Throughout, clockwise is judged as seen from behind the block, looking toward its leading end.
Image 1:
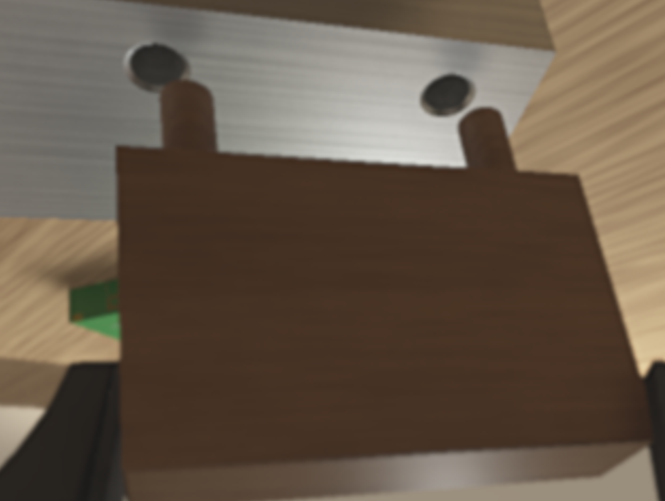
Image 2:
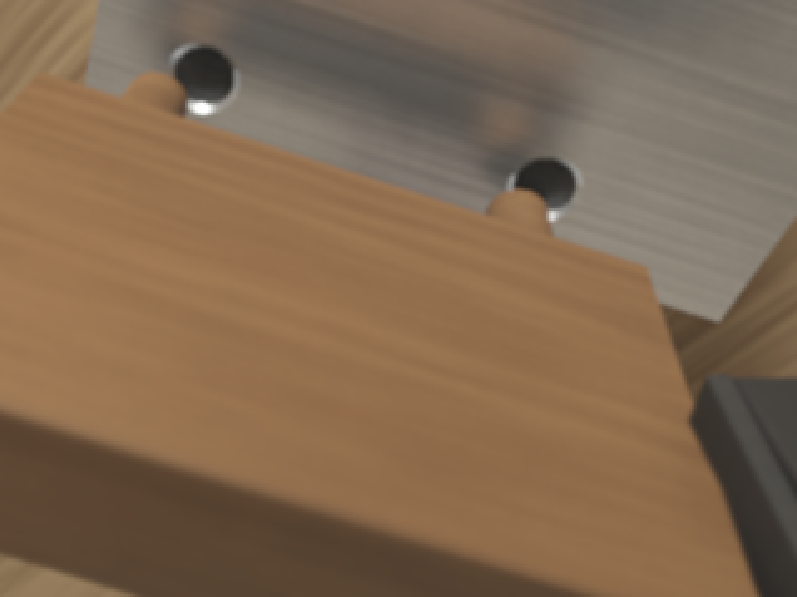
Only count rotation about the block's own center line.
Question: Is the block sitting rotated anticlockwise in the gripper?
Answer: no
